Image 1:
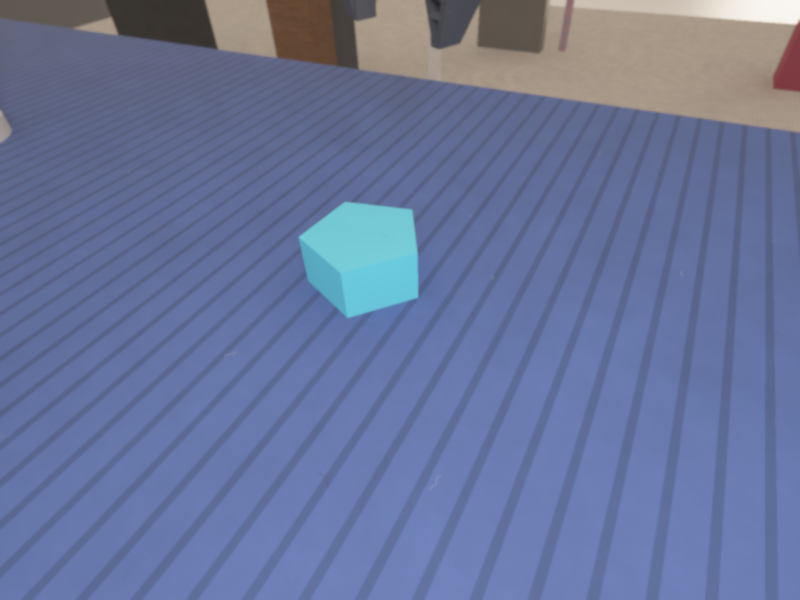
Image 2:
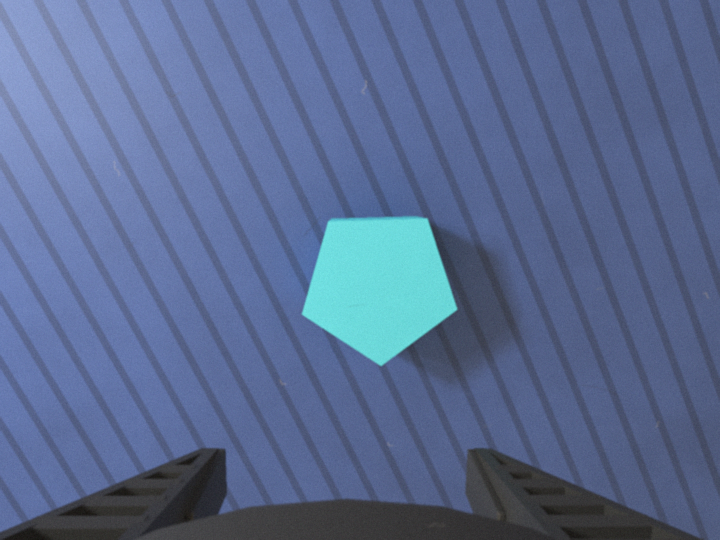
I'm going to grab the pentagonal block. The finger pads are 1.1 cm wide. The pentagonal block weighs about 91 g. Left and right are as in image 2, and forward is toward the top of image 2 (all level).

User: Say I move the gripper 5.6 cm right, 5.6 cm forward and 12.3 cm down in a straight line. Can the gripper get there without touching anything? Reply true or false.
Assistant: false
